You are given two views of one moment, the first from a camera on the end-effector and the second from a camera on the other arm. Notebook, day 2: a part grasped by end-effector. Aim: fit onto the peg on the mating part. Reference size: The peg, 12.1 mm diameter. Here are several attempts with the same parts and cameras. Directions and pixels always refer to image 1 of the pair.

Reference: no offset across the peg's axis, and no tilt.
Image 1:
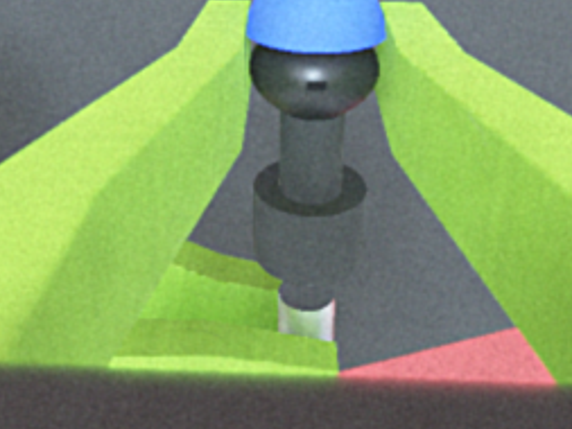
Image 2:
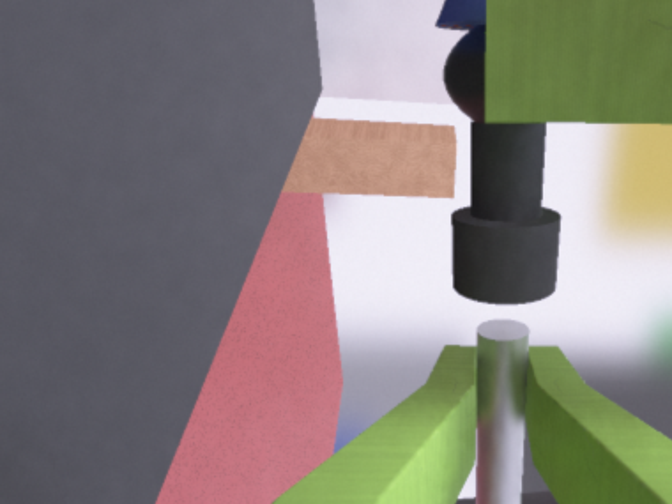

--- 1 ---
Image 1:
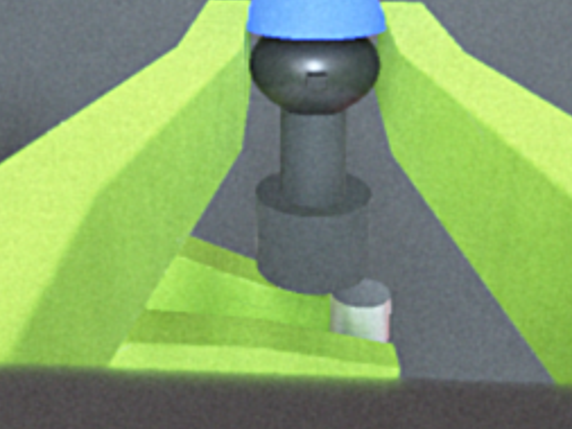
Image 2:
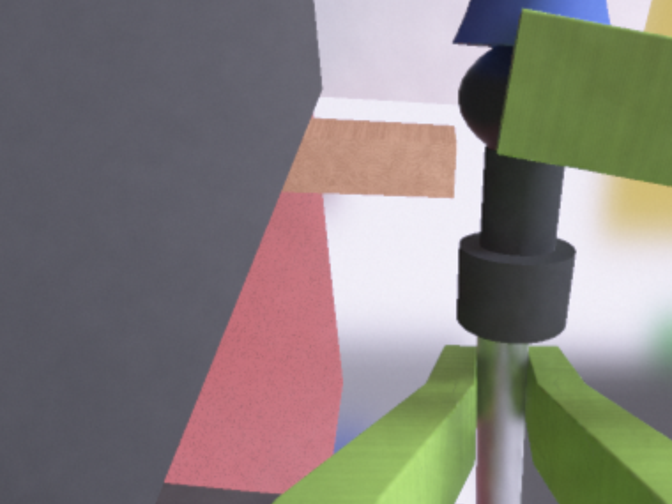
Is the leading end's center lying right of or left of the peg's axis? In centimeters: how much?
left, 0.98 cm
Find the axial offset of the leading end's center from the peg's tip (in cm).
0.66 cm

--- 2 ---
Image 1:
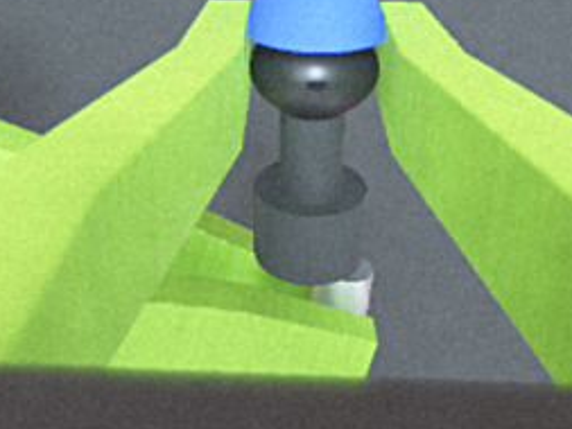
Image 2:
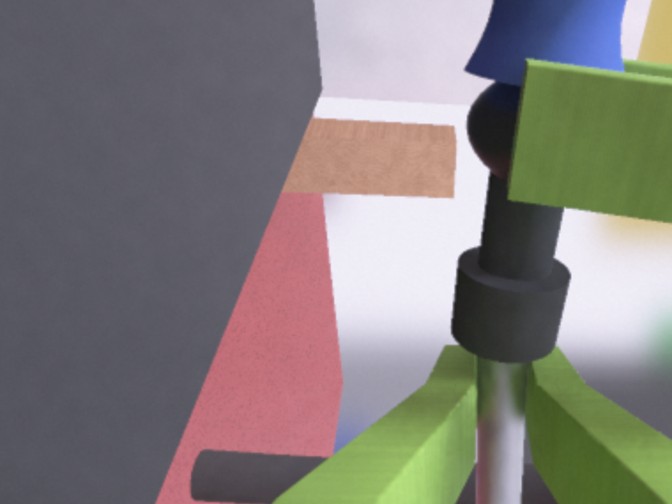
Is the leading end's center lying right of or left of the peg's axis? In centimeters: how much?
left, 0.78 cm
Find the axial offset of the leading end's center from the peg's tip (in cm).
0.23 cm

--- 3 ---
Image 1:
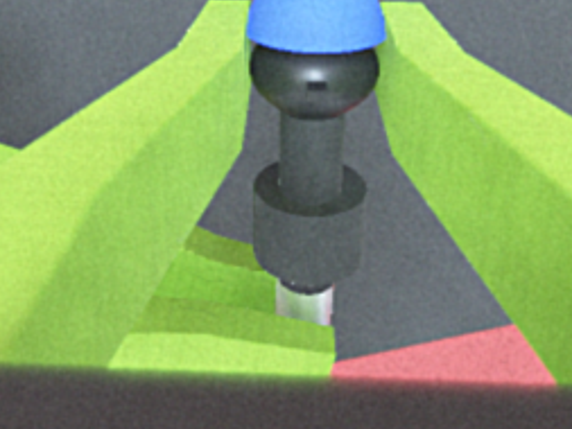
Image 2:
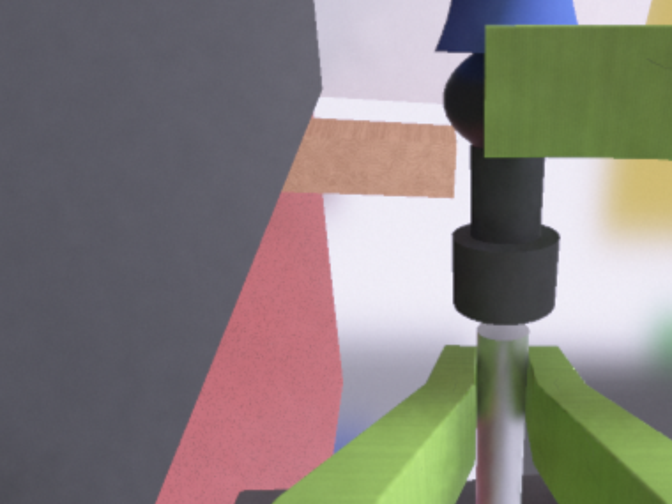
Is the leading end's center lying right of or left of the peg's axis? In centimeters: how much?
0.00 cm
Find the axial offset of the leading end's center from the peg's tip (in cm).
0.63 cm
